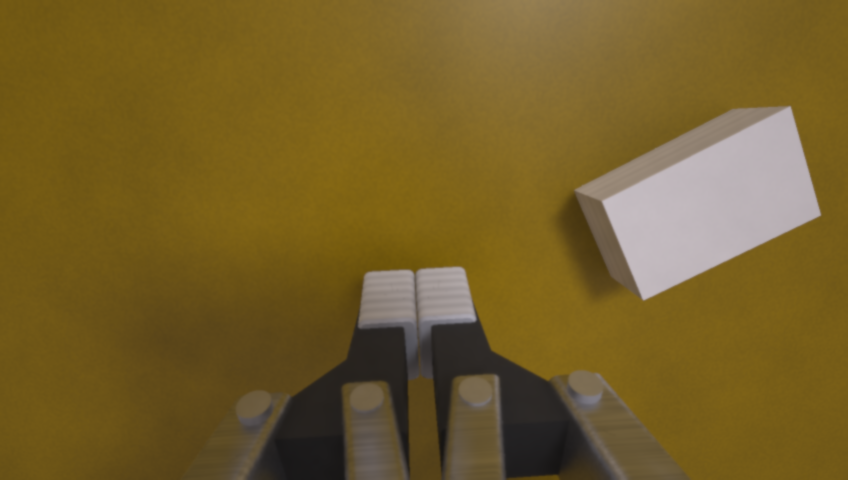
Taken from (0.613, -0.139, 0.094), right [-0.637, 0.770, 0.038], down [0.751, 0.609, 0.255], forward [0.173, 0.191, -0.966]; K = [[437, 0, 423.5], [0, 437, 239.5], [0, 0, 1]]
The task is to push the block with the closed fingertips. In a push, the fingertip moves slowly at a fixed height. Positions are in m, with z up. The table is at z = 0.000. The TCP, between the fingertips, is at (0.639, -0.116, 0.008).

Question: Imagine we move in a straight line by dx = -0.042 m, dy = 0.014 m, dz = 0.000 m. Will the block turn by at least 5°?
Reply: Yes.

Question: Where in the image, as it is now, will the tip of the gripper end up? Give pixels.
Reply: (602, 189)

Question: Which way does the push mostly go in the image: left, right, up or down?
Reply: right

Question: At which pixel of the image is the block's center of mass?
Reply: (689, 202)

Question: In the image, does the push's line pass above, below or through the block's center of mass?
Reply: Above it

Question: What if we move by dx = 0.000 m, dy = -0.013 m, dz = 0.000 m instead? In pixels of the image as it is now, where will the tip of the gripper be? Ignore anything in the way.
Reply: (366, 260)

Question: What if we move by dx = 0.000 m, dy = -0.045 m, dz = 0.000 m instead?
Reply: (232, 159)
